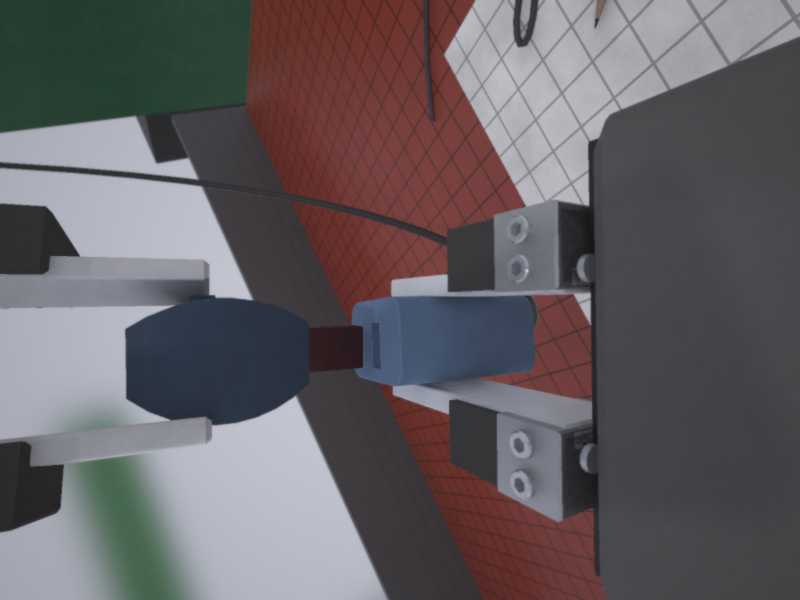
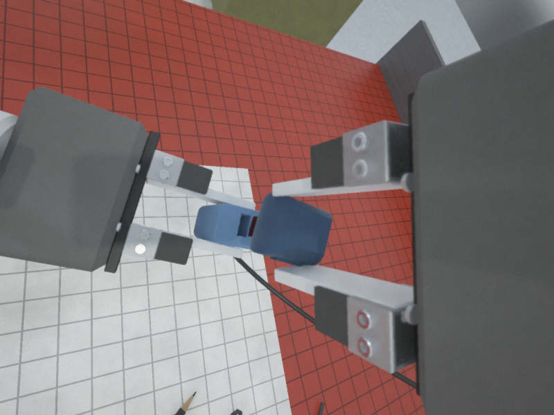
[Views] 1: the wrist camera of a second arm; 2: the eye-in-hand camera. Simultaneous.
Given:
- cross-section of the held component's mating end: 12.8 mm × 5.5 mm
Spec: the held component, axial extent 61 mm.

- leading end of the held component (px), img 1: (360, 346)
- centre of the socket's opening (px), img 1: (375, 345)
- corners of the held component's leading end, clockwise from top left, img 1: (357, 325), (362, 327), (363, 366), (357, 364)
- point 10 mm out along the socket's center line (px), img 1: (343, 347)
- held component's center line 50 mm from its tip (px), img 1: (179, 356)
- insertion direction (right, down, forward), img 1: [0.91, -0.01, 0.42]
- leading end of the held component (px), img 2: (254, 227)
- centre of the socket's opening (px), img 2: (244, 225)
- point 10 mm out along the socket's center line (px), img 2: (251, 226)
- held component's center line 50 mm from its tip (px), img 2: (301, 231)
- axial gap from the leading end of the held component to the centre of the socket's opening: 2.8 mm
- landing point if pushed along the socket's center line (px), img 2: (252, 227)
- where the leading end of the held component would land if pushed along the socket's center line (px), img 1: (368, 345)
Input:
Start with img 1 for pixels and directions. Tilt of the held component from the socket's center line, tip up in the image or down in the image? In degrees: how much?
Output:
0 degrees
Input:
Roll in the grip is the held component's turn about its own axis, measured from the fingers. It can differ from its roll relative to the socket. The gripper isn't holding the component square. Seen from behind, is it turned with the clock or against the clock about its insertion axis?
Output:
It's turned with the clock.
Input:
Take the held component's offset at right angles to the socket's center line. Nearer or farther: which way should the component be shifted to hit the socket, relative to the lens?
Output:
Nearer
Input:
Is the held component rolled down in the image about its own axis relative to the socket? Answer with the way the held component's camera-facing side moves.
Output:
yes
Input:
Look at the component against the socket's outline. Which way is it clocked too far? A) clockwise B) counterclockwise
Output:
A
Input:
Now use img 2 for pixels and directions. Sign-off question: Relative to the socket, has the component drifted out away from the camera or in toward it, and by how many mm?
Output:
Out away from the camera, 5.5 mm
